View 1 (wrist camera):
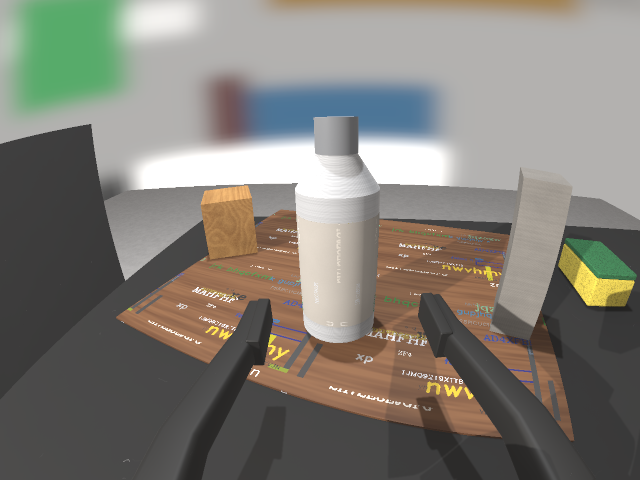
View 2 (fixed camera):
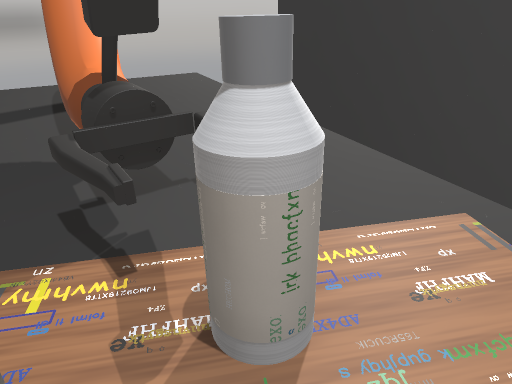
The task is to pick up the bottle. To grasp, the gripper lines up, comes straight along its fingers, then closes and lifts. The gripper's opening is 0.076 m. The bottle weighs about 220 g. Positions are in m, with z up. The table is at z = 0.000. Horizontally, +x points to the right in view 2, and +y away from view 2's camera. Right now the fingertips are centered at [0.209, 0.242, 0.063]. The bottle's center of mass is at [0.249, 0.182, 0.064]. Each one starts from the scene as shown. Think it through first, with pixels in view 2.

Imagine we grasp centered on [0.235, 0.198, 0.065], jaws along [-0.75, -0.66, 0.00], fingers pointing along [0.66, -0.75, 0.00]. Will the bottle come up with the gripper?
Open fingertips: [168, 232] and [285, 183]
Their height above the table: 0.065 m
Way in: clear.
The fingers overlap it by 0.007 m from their tips.
They meet a corner or a slope.
That's too steep for friction to hold.
Answer: No.

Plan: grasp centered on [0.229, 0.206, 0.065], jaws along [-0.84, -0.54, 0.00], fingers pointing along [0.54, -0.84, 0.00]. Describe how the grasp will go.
Open fingertips: [154, 218] and [279, 181]
Their height above the table: 0.065 m
Way in: clear.
Between the pads: nothing. They close 0.004 m short of it.
Answer: The fingers miss it, and close on air.
